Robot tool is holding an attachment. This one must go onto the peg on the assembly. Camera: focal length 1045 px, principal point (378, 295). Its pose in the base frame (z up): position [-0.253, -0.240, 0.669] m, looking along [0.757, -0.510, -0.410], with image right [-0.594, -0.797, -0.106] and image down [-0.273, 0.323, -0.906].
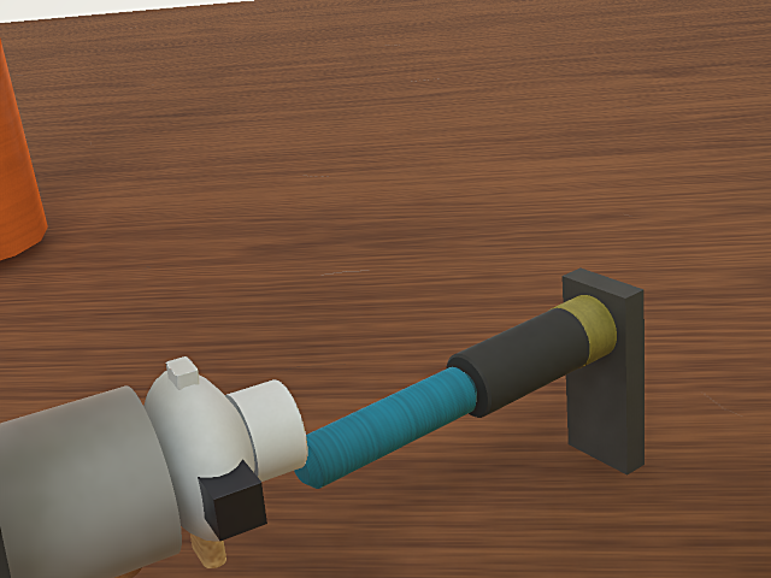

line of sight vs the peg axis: 67°
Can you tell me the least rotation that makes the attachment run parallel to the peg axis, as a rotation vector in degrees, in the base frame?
[-2, 0, 8]
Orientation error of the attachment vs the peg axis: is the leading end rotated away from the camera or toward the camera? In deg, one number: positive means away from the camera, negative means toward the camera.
-5
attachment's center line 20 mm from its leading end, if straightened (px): (189, 468)
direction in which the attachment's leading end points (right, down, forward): [0.87, -0.25, 0.41]
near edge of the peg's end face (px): (306, 465)
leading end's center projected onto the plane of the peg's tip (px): (333, 402)
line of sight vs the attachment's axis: 72°
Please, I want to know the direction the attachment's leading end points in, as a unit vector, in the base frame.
[-0.14, -0.99, -0.03]
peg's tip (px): (299, 467)
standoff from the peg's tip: 9.9 mm
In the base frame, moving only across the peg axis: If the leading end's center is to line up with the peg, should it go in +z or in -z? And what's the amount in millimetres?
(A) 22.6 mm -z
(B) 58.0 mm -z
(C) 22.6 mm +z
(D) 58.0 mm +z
A
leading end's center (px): (288, 423)
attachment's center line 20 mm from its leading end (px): (182, 459)
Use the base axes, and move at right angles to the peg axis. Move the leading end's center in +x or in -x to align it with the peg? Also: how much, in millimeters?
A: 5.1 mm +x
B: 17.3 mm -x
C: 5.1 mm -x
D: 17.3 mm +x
D
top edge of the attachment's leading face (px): (273, 380)
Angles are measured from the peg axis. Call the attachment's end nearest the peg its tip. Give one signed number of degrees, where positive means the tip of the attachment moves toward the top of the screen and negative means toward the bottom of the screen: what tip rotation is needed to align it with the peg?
6
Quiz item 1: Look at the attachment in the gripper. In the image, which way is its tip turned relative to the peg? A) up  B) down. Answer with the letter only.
B
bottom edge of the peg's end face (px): (307, 483)
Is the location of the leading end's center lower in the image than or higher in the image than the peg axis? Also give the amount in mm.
higher, 8.6 mm
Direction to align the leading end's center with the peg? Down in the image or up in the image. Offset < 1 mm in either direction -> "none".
down
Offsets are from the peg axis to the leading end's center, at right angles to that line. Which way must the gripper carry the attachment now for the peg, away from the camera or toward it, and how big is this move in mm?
Away from the camera, 27.1 mm.
